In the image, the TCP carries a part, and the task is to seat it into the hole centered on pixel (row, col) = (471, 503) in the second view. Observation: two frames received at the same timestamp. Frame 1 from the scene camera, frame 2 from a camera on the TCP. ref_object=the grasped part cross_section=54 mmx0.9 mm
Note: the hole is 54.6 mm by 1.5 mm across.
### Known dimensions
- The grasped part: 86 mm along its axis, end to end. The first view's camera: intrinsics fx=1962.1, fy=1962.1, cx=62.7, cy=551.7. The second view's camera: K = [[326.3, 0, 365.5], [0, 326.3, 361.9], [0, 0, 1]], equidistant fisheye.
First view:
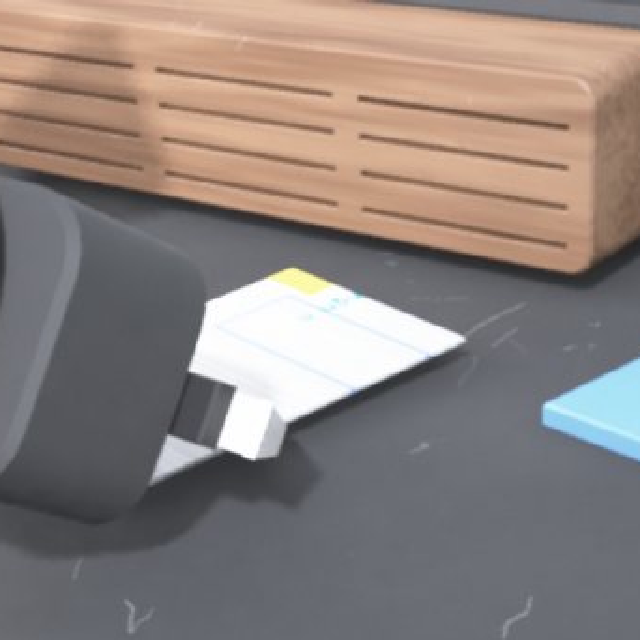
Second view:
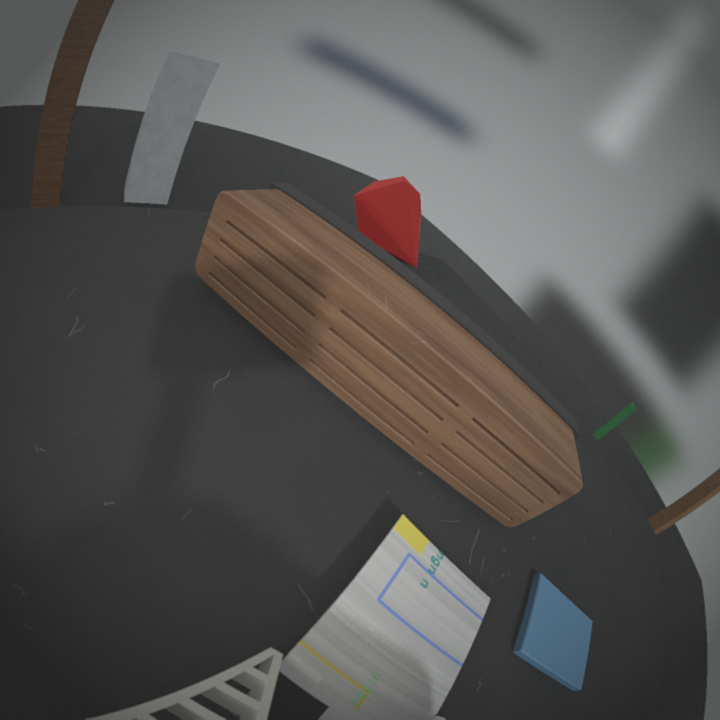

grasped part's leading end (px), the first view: (375, 303)
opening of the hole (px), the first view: (459, 152)
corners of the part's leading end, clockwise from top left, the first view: (296, 270), (460, 335), (460, 339), (297, 273)
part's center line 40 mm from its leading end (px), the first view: (236, 363)
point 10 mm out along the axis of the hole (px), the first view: (434, 166)
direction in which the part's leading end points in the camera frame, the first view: [0.81, -0.37, 0.46]
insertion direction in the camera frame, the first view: [0.68, -0.42, 0.60]
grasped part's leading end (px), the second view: (449, 561)
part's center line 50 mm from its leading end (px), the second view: (383, 672)
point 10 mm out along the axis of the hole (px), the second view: (502, 489)
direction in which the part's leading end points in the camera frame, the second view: [0.52, -0.31, 0.80]
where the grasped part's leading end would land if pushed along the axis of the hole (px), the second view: (465, 496)
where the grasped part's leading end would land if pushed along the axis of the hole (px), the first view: (462, 251)

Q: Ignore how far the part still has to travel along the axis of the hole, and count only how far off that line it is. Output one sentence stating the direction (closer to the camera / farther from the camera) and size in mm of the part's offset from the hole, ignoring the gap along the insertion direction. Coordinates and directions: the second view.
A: The part is 18.1 mm farther from the camera.

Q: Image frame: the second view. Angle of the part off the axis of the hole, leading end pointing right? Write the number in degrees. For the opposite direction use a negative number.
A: +9

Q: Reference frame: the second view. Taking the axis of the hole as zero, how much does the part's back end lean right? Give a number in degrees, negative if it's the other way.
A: -9

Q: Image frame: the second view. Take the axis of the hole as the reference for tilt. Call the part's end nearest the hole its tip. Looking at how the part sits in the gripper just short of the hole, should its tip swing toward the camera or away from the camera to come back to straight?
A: Its tip should swing 7° toward the camera.

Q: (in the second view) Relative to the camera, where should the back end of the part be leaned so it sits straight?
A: Away from the camera

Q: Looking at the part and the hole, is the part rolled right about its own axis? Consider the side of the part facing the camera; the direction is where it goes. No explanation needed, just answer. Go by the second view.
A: yes

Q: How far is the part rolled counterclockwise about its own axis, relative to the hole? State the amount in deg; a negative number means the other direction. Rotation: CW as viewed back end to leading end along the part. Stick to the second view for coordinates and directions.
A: -2

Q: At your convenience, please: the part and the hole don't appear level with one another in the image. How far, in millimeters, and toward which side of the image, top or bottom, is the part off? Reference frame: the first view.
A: Toward the bottom, 19.9 mm

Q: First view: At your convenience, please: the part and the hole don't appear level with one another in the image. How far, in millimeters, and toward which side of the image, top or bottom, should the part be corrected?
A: Toward the top, 19.9 mm
